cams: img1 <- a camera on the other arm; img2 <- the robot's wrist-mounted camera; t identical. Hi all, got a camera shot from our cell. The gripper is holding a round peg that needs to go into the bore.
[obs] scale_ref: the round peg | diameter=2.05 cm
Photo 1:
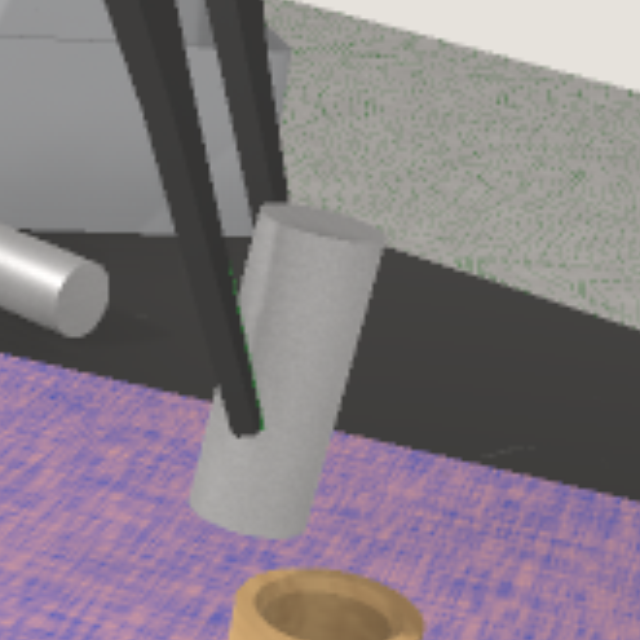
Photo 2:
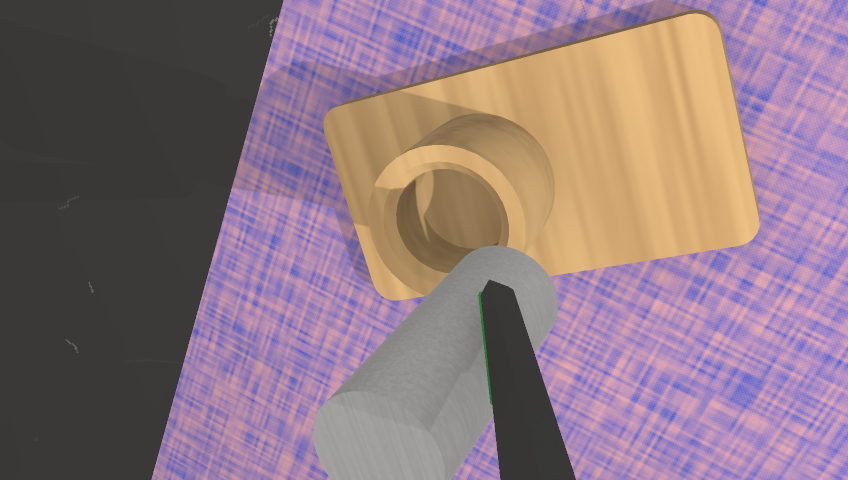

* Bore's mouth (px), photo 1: [329, 610]
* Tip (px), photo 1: [247, 513]
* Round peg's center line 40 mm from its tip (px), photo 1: [307, 283]
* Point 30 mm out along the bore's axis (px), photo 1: [360, 447]
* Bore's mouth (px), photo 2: [444, 225]
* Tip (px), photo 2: [503, 297]
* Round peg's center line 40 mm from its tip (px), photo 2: [408, 416]
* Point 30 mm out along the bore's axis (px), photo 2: [390, 283]
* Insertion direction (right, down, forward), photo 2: [0.34, -0.33, 0.88]
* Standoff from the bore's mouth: 13.1 mm
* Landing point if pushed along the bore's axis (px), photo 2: [520, 271]
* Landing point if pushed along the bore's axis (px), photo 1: [236, 582]
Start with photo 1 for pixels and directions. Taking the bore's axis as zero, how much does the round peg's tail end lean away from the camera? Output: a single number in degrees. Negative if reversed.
+4.9
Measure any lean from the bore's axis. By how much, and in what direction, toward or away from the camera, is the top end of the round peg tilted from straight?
4.9° away from the camera
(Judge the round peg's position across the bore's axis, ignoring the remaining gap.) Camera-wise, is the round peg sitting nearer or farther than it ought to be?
farther
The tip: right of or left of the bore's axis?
Left
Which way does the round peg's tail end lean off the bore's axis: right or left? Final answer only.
Right
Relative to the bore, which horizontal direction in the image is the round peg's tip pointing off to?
Left
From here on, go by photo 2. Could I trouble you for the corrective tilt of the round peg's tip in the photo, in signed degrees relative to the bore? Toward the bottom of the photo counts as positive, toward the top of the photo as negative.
+4.1°
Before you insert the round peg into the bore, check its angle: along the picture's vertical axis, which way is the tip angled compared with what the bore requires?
Up
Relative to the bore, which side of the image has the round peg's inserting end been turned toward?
Right
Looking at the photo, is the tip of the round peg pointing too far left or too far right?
It's pointing too far right.
